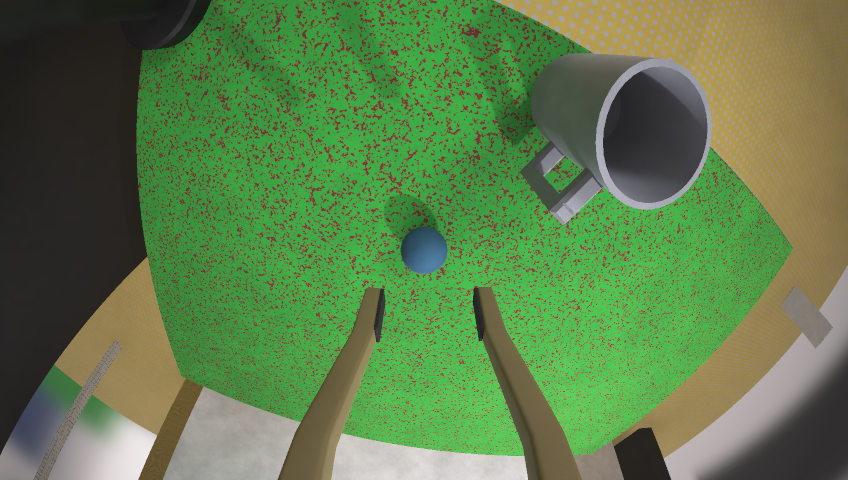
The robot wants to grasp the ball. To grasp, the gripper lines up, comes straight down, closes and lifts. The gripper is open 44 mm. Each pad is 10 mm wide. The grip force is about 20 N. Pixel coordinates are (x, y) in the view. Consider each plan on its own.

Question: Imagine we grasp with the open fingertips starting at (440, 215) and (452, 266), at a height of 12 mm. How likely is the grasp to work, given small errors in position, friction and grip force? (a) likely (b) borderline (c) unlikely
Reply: c

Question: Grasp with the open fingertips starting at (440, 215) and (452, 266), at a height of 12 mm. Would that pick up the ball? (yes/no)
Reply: no

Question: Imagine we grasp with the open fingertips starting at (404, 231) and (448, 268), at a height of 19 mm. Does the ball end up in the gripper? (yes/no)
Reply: yes

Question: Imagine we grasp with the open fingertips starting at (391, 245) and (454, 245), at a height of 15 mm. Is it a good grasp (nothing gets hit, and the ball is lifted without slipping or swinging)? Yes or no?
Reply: Yes

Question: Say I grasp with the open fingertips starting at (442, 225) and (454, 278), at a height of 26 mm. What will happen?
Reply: It slips out as the fingers close.

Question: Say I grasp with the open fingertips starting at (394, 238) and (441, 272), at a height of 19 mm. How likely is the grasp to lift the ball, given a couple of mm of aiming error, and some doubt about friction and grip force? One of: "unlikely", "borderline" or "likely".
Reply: likely
